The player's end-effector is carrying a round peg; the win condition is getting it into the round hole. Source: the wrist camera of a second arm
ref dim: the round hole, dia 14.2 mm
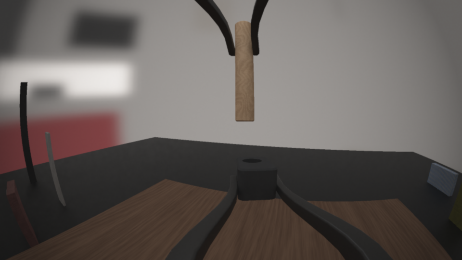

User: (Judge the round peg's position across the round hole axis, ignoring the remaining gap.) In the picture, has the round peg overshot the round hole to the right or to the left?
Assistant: It has overshot to the left.
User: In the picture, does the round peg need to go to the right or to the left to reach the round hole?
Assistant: It needs to go to the right.
